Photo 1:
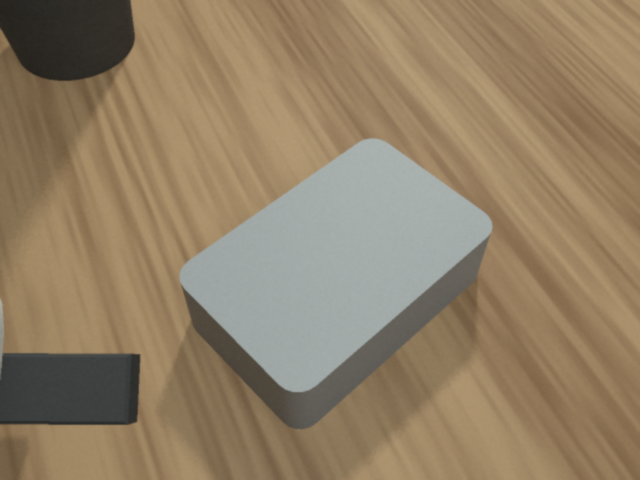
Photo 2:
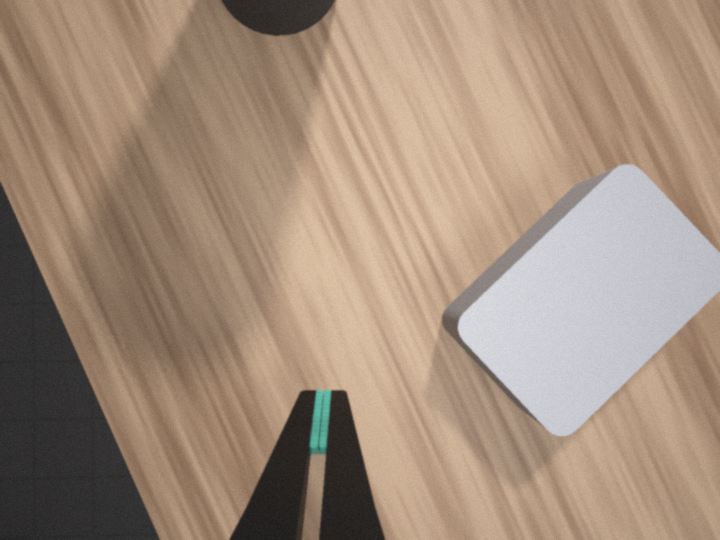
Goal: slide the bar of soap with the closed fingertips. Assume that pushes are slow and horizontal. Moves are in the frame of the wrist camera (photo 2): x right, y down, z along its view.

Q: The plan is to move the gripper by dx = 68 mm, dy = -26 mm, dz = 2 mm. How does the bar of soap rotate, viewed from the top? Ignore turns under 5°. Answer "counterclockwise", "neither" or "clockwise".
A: neither

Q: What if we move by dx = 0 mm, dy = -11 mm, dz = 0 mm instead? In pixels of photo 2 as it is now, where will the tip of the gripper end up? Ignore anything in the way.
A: (324, 360)

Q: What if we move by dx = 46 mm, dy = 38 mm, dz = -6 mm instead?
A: (461, 512)

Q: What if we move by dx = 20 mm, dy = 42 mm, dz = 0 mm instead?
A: (381, 516)

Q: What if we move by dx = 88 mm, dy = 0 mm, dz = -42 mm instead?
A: (673, 448)

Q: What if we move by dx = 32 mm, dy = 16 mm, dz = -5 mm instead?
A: (418, 447)
